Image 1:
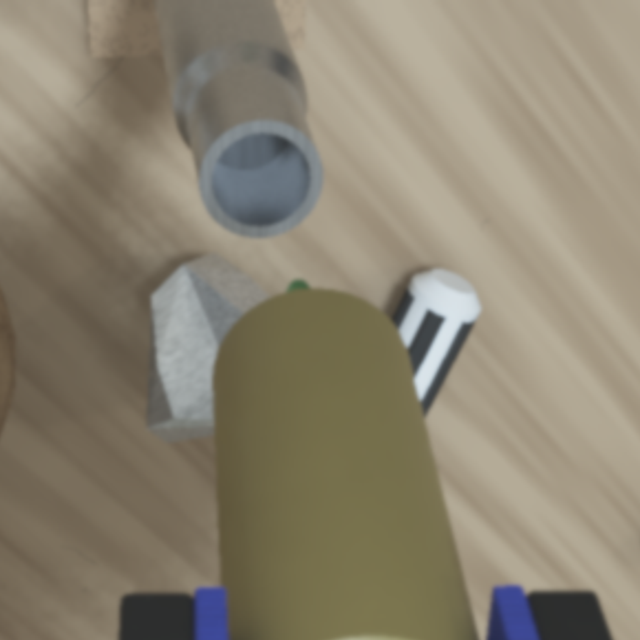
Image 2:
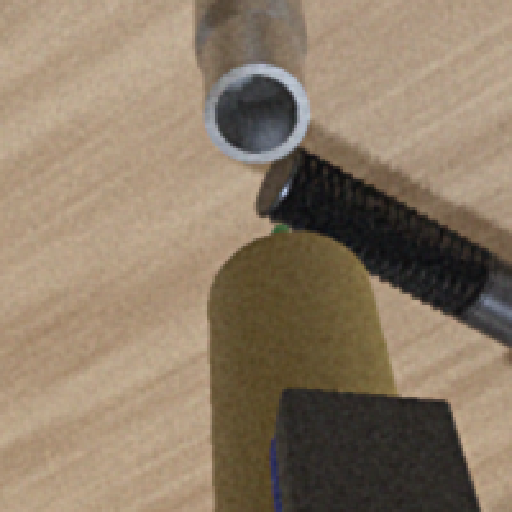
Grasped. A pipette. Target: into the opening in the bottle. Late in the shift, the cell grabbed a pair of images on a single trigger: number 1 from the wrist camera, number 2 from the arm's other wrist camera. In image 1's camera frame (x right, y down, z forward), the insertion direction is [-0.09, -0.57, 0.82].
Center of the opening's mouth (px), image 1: (261, 180)
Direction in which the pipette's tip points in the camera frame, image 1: [-0.03, -0.57, 0.82]
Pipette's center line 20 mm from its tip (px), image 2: (290, 305)
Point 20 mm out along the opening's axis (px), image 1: (279, 245)

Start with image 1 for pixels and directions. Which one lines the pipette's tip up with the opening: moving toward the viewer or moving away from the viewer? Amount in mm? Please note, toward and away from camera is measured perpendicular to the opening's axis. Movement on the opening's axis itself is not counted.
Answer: 2 mm away

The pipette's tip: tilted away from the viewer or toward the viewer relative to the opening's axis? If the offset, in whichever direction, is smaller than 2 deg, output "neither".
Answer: neither
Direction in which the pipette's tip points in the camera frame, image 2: [-0.03, -0.57, 0.82]
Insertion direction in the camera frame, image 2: [-0.02, -0.62, 0.78]
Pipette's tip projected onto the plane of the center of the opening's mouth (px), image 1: (263, 165)
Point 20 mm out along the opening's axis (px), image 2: (261, 175)
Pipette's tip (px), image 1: (298, 288)
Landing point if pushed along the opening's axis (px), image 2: (269, 117)
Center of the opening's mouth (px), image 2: (256, 114)

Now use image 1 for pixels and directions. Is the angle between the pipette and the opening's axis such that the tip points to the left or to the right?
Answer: Right
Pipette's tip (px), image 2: (280, 232)
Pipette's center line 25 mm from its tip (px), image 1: (314, 401)
